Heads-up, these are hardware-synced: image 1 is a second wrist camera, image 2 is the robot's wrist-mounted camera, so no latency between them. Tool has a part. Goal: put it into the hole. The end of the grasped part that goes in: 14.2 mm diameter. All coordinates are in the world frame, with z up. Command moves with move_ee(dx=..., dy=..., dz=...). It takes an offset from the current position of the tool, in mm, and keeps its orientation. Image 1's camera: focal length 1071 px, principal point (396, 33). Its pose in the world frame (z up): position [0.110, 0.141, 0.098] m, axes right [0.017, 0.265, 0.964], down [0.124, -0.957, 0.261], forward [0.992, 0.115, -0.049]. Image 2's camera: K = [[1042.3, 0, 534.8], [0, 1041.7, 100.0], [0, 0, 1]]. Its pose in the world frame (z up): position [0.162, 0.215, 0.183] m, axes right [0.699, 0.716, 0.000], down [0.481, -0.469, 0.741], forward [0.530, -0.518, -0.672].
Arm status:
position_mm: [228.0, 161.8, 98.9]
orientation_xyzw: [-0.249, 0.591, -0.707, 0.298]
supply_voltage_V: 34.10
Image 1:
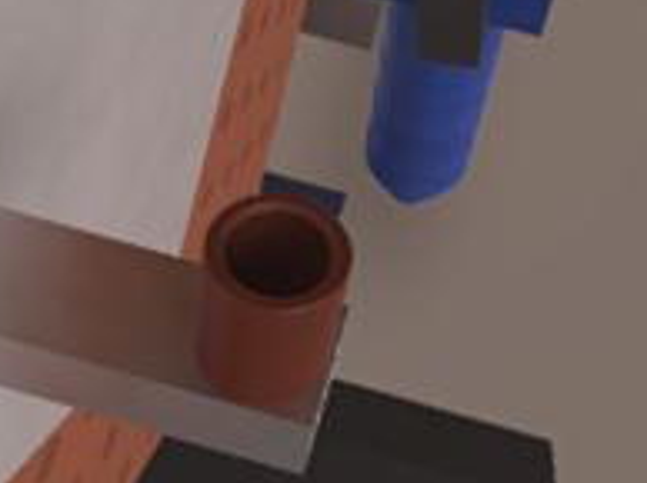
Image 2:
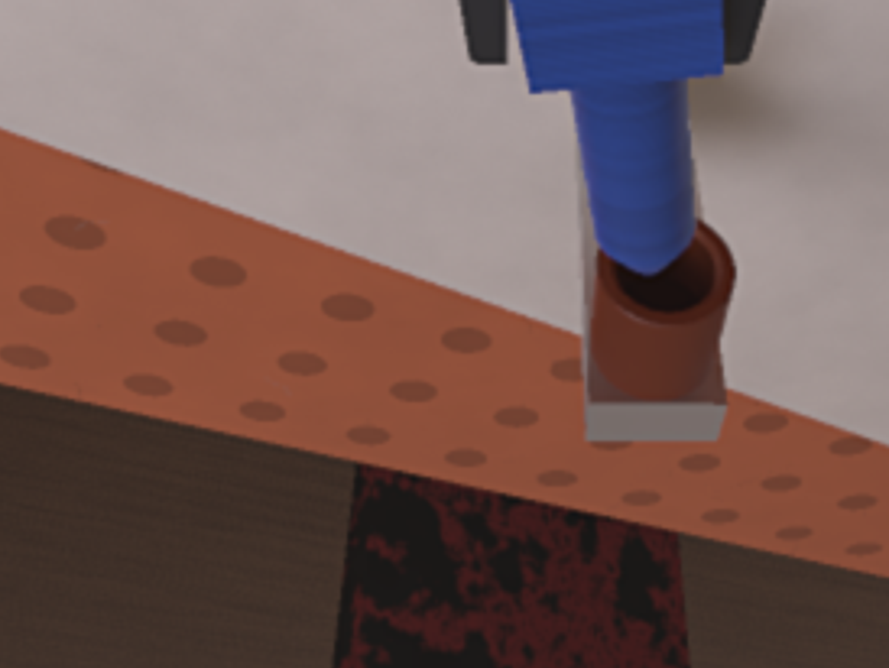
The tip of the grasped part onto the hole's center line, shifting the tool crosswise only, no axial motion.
move_ee(dx=4.7, dy=4.9, dz=-18.1)
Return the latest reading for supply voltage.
34.10 V
